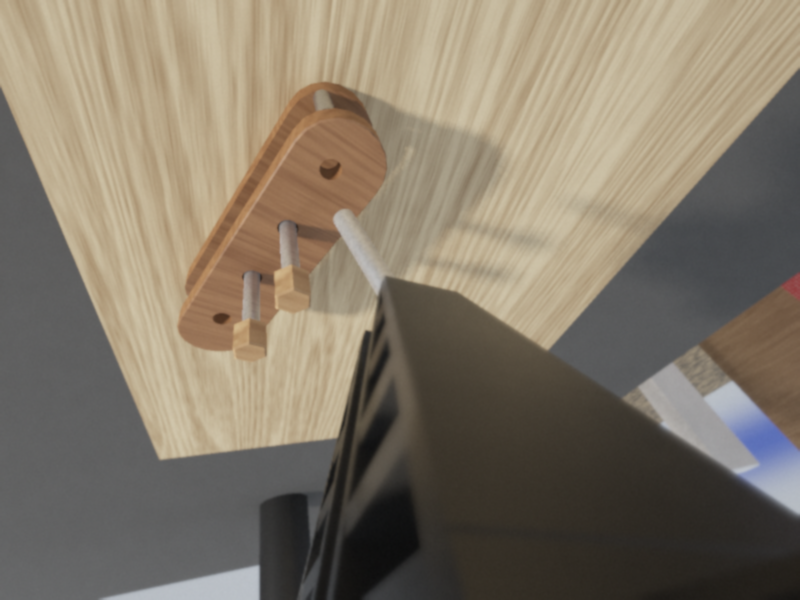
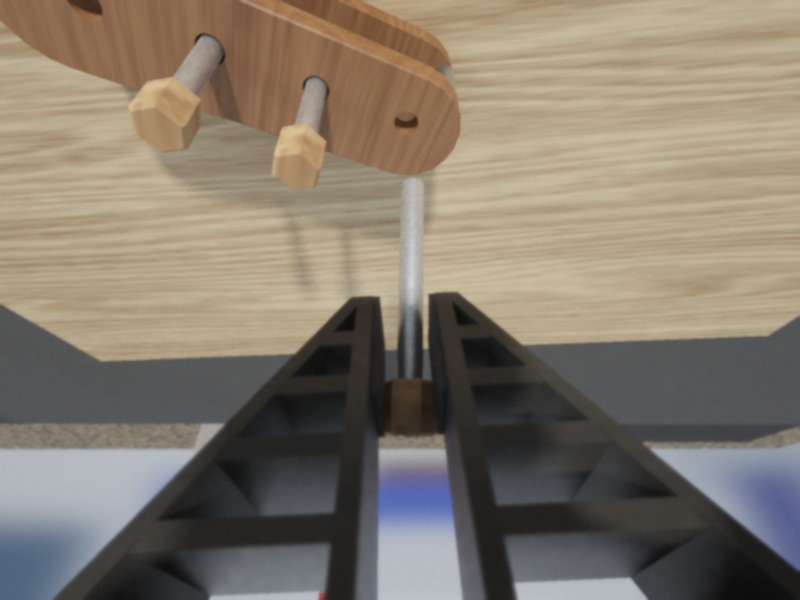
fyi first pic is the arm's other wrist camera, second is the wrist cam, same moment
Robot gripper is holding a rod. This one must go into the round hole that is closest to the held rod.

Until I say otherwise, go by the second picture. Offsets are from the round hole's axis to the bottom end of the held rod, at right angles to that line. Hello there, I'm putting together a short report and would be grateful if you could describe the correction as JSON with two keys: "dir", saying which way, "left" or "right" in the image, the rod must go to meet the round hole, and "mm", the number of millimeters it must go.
{"dir": "left", "mm": 1.0}
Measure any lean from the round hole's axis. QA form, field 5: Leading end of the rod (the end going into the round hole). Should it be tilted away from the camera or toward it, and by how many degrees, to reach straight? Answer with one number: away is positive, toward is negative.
15°
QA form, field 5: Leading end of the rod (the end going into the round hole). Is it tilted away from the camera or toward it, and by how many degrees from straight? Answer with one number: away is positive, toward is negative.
-15°
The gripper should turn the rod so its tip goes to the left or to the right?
So the tip goes to the left.
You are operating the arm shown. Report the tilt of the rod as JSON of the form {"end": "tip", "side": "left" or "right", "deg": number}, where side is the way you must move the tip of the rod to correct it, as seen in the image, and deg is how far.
{"end": "tip", "side": "left", "deg": 2}
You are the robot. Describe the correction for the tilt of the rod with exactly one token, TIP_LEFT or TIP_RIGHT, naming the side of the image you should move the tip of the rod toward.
TIP_LEFT
